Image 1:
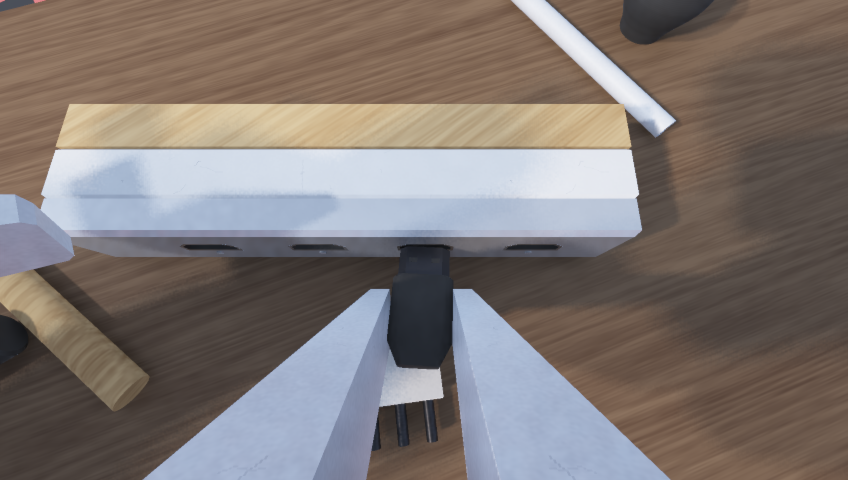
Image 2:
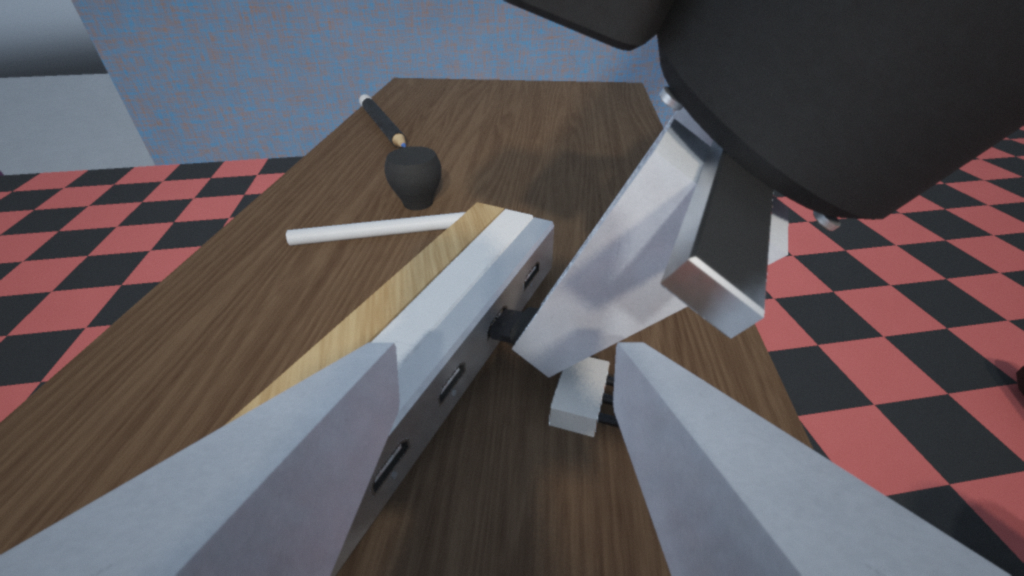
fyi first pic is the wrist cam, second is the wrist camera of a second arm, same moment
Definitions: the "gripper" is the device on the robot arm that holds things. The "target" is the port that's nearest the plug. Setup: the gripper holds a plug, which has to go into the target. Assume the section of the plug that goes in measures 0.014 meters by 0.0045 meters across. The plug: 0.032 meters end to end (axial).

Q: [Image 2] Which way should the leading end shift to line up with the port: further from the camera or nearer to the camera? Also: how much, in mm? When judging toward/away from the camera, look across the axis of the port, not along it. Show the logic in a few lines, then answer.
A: Image 2: leading end at [499, 321], port at [497, 321]
Image 1: leading end at [425, 250], port at [425, 247]
Let g be the gap along the axis, d the offset away from image 2's camera, and s the offset downward in image 2
s ≈ 0.0 mm
In image 2 it looks 0.8 mm out along the axis: 0.94 g + 0.35 d = 0.8
In image 1 it looks 0.0 mm across the axis (right is positive): 0.7 d - 0.71 s = 0.0
Solving: g = 0.9 mm, d = 0.0 mm
Answer: 0.0 mm

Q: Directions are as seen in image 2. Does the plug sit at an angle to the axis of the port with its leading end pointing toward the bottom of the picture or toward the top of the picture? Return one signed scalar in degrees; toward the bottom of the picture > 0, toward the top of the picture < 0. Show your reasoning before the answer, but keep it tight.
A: Leading end at [499, 321]
10 mm back along its center line: [523, 326]
If it were straight, that would be at [524, 330]
The difference has a component of 3.2 px toward the top of the picture
At about 2.88 px/mm, that's 3.2 / 2.88 = 1.1 mm
Its back end leans asin(1.1 / 10) = 6° that way, so its leading end points toward the bottom of the picture
Answer: 6

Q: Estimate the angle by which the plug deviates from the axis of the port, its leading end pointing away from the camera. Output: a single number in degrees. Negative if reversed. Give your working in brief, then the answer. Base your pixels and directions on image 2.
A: If it were straight, the plug would be seen about 70° from end-on
It's seen about 59° from end-on
Its back end leans 70 - 59 = 11° nearer to the camera, so its leading end points further from the camera
Answer: 11
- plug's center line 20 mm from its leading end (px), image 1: [420, 318]
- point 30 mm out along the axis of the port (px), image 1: [424, 357]
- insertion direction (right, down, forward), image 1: [0.00, -0.96, 0.27]
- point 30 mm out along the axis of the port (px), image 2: [576, 346]
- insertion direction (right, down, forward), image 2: [-0.90, -0.26, 0.34]
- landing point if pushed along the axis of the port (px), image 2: [497, 321]
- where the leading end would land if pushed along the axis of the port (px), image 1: [425, 247]

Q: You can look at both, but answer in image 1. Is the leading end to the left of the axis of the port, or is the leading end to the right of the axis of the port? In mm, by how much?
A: 0.0 mm
